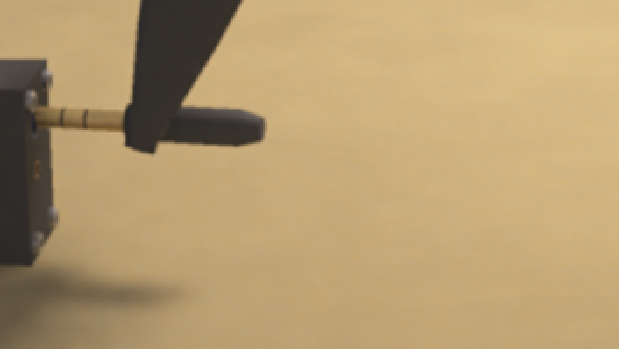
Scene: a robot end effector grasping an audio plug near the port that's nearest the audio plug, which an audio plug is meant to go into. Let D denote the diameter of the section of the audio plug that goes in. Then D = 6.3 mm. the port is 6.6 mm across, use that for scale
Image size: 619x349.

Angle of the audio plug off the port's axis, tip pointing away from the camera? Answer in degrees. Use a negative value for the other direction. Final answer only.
8
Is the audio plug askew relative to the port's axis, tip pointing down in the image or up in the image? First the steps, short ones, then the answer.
Tip at x=35, y=116
50 mm back along its center line: x=191, y=125
If it were straight, that would be at x=196, y=120
The difference has a component of 5.5 px down in the image
At about 3.32 px/mm, that's 5.5 / 3.32 = 1.7 mm
Its back end leans asin(1.7 / 50) = 2° that way, so its tip points up in the image
Answer: Up
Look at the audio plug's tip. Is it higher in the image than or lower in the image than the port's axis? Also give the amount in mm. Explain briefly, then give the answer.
Tip at x=35, y=116, port at x=34, y=124
Gap along the axis ≈ 0.5 mm
Pushed straight in, it lands at x=34, y=116
Its miss has a component of 7.5 px up in the image
Scale that way ≈ 3.24 px/mm
Offset = 7.5 / 3.24 = 2.3 mm
Answer: Higher, 2.3 mm
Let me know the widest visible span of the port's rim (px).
21 px
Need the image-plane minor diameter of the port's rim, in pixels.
5 px
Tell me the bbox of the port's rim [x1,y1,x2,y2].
[32, 113, 37, 134]
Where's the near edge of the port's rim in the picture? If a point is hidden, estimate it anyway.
x=32, y=124
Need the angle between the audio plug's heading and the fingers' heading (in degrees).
72 degrees
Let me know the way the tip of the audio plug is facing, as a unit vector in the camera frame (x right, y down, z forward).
[-0.93, -0.07, 0.36]
